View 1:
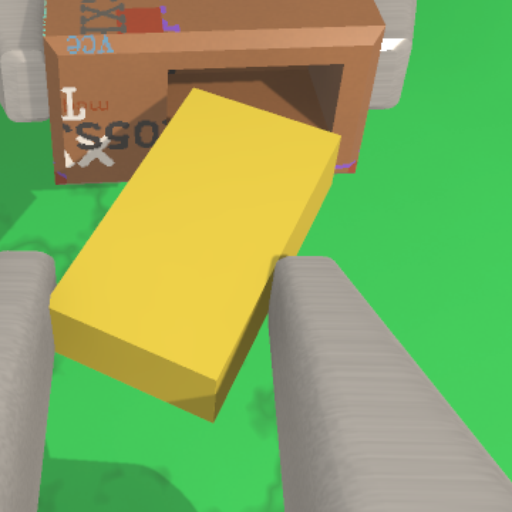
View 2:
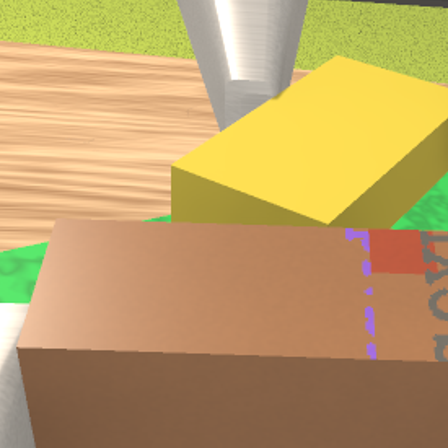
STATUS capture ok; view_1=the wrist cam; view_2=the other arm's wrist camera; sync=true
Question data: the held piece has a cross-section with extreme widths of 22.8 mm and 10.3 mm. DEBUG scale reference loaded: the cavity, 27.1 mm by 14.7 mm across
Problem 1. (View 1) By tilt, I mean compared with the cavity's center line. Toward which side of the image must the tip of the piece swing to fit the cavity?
Left

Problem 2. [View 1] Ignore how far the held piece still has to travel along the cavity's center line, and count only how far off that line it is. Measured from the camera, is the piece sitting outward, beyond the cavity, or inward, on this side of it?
Inward

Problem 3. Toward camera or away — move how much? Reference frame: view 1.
2 mm away from the camera.

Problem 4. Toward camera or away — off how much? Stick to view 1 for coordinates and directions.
2 mm toward the camera.
